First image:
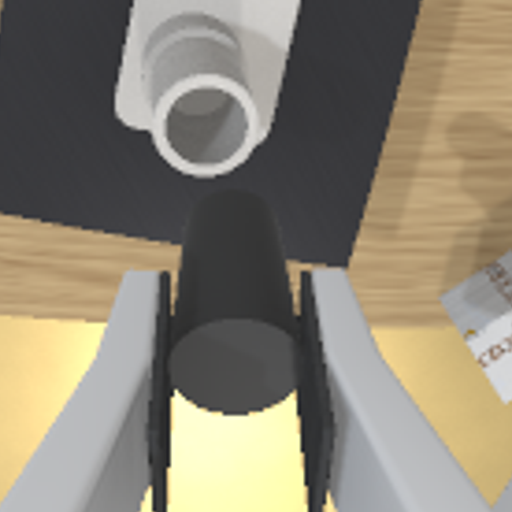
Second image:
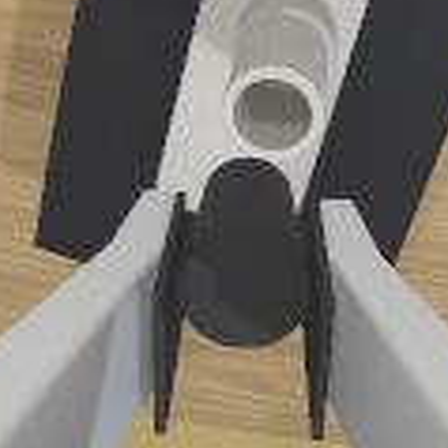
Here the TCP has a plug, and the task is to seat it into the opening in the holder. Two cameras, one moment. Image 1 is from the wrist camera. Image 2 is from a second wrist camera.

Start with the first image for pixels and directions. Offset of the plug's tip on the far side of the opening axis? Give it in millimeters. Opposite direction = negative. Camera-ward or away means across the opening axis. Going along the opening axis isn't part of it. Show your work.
The first image: tip at [231, 229], opening at [206, 126]
The second image: tip at [248, 198], opening at [272, 115]
Let g be the gap along the axis, d the offset away from the first image's camera, and s the offset to the right in the first image
s ≈ 0.4 mm
In the first image it looks 16.2 mm out along the axis: 0.34 g + 0.94 d = 16.2
In the second image it looks 13.9 mm out along the axis: 0.44 g - 0.86 d + 0.28 s = 13.9
Solving: g = 38.1 mm, d = 3.5 mm
Answer: 3.5

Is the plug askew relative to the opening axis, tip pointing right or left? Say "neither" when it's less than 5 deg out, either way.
Right

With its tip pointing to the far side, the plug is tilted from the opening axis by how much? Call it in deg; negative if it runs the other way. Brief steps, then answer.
Tip at [231, 229]
30 mm back along its center line: [236, 362]
If it were straight, that would be at [256, 336]
The difference has a component of 23.4 px to the far side
At about 6.56 px/mm, that's 23.4 / 6.56 = 3.6 mm
Its back end leans asin(3.6 / 30) = 7° that way, so its tip points to the near side
Answer: -7
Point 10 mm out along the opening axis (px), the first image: [210, 144]
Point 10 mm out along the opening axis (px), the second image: [268, 137]
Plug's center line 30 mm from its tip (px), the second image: [244, 290]
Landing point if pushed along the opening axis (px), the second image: [267, 100]
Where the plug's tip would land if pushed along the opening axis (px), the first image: [212, 142]

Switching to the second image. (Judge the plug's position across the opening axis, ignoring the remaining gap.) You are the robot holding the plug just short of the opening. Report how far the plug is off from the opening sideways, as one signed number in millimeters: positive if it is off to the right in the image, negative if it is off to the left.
-1.5 mm

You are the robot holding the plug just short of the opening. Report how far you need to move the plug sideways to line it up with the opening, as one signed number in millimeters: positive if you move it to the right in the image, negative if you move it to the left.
+1.5 mm
